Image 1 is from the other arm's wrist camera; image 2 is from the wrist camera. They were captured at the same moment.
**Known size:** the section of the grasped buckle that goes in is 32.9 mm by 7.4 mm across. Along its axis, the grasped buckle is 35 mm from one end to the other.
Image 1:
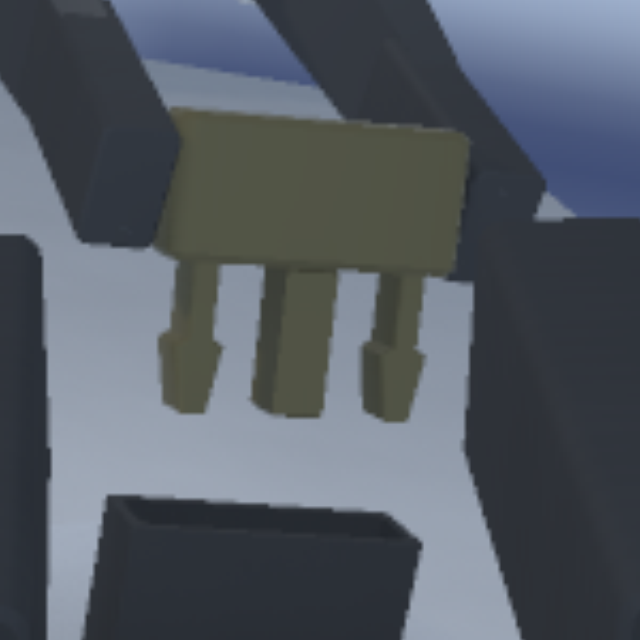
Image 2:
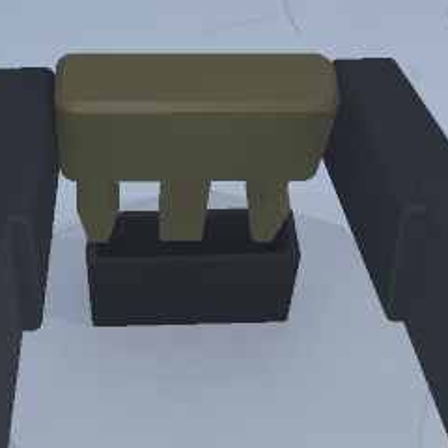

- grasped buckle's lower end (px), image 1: (285, 412)
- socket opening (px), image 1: (265, 519)
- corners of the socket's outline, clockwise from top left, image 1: (119, 498), (381, 515), (409, 540), (141, 523)
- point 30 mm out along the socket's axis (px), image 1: (312, 276)
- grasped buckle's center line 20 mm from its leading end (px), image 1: (304, 247)
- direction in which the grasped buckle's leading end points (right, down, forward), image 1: [-0.09, 0.97, 0.21]
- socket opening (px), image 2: (191, 235)
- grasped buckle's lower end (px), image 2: (179, 223)
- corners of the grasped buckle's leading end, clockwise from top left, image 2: (88, 204), (267, 203), (272, 242), (87, 243)
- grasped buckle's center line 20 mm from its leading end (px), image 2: (188, 147)
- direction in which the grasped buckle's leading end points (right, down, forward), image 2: [-0.02, 0.59, 0.81]
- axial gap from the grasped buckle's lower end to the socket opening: 11.7 mm
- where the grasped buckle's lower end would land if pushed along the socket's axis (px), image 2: (177, 265)
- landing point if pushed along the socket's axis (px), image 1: (268, 502)

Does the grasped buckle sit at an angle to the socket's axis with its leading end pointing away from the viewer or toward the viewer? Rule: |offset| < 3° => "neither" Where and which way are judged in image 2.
away

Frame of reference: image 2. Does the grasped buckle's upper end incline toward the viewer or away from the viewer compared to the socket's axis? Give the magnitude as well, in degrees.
6° toward

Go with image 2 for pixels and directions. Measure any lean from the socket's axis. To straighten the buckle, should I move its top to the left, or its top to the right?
Top to the left

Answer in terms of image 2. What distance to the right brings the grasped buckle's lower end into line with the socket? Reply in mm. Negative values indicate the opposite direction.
2.1

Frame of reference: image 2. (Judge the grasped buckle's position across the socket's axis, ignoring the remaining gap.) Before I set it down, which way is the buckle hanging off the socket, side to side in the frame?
Left

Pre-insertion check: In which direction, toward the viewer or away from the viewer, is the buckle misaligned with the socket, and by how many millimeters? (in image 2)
Toward the viewer, 6.7 mm

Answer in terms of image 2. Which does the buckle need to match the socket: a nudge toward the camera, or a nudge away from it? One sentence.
It needs a nudge away from the camera.

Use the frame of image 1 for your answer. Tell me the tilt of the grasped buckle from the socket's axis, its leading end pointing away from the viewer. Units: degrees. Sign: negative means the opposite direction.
-5
